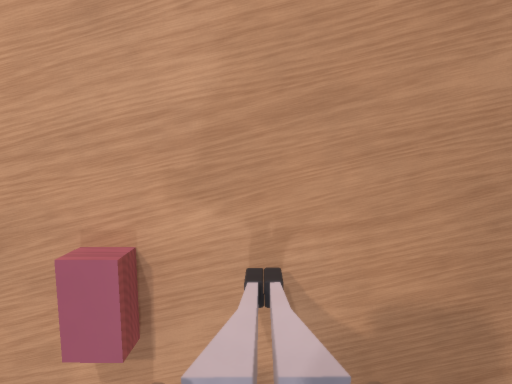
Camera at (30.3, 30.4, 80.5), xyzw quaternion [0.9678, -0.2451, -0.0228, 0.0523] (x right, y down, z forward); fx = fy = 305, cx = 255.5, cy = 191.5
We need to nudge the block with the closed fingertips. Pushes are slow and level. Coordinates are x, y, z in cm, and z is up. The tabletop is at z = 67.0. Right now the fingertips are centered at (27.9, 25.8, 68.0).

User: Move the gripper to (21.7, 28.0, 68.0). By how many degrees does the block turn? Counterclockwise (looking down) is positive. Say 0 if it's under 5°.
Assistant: 0

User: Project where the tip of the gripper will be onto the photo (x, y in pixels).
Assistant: (115, 302)

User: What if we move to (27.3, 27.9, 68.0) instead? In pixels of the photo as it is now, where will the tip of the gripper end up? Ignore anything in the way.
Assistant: (227, 244)

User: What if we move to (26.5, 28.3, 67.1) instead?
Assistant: (209, 239)
